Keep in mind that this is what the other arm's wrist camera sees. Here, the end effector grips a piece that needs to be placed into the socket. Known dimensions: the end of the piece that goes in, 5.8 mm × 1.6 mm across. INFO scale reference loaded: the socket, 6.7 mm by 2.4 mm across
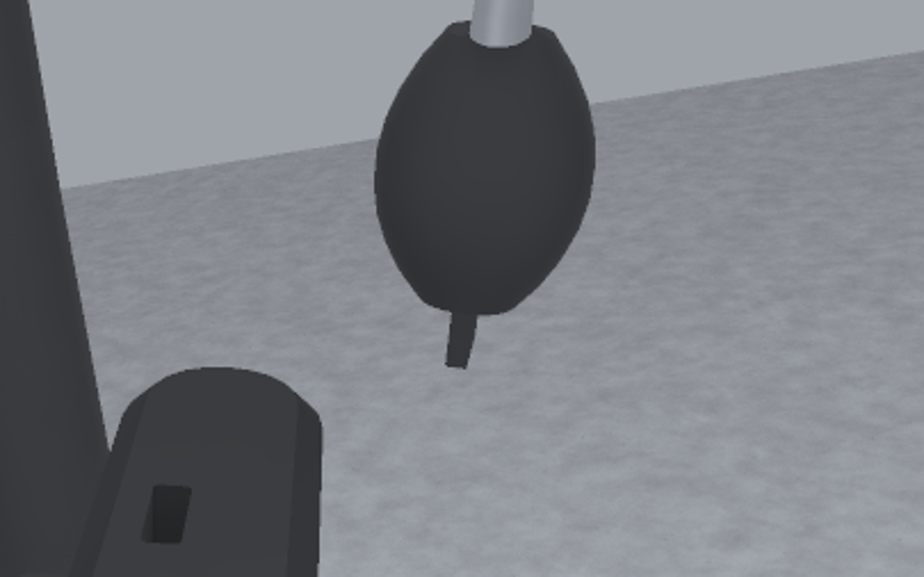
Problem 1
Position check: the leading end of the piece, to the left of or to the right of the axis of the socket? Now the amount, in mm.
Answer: Right, 18.8 mm

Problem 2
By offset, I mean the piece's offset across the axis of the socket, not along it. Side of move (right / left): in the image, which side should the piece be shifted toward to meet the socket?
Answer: Left

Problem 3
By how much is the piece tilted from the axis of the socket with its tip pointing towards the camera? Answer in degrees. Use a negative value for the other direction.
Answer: 0

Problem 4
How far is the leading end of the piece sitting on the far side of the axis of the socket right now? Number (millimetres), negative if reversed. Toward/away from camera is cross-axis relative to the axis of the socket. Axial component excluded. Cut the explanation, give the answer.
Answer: 26.2

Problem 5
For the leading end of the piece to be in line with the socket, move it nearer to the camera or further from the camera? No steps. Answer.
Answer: Nearer

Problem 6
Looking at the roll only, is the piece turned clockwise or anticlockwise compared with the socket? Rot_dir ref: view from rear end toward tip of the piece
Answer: Clockwise
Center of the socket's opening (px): (167, 513)
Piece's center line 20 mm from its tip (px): (492, 94)
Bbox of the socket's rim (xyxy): [139, 484, 192, 544]
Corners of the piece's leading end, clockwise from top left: (454, 337), (474, 340), (466, 370), (444, 367)
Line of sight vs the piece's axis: 66°

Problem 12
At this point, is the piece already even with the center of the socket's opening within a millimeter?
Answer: Yes
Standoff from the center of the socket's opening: 0.3 mm
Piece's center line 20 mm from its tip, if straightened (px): (492, 94)
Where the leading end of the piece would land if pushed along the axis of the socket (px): (459, 357)
